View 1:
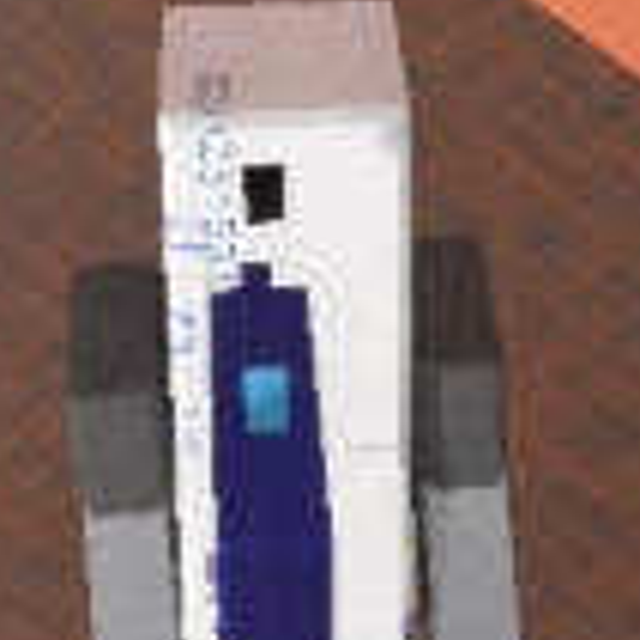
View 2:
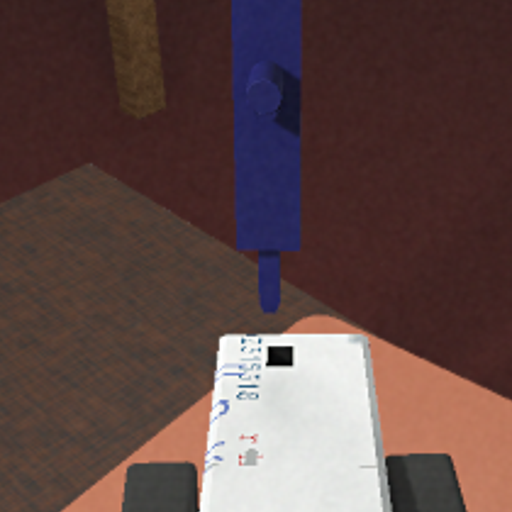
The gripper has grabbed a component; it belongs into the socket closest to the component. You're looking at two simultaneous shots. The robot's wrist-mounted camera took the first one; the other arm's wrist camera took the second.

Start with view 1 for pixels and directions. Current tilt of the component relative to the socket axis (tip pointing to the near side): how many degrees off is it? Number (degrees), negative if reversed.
0

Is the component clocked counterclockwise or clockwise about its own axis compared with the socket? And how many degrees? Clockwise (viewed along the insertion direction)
Can't tell exactly from this view: somewhere between 8 deg clockwise and 21 deg counterclockwise. I'd look again from closer, or from another side.

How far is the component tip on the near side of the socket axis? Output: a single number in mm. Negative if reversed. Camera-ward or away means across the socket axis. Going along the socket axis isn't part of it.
-3

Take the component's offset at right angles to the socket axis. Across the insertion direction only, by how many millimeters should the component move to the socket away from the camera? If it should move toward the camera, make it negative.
-3 mm

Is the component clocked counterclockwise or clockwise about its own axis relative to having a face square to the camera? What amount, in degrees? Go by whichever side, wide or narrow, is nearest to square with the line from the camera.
Can't tell exactly from this view: somewhere between 10 deg clockwise and 20 deg counterclockwise. I'd look again from closer, or from another side.

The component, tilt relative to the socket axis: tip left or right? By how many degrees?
Left, 1 deg

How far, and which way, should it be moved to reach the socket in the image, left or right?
1 mm right

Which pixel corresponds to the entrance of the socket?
(264, 193)

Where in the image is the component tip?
(254, 276)

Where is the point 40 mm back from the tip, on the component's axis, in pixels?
(273, 570)

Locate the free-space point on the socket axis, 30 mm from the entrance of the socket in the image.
(275, 387)

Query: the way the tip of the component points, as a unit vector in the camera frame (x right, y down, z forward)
[-0.03, -0.42, 0.91]

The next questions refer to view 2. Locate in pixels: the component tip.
(270, 309)

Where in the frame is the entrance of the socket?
(280, 355)

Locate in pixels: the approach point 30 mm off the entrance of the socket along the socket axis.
(276, 119)

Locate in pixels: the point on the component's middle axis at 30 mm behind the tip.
(267, 56)

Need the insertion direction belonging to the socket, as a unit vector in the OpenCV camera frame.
[0.03, 0.94, 0.34]

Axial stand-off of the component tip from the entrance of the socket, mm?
8 mm

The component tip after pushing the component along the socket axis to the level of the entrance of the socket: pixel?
(271, 368)

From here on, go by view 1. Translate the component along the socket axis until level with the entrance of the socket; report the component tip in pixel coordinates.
(252, 230)
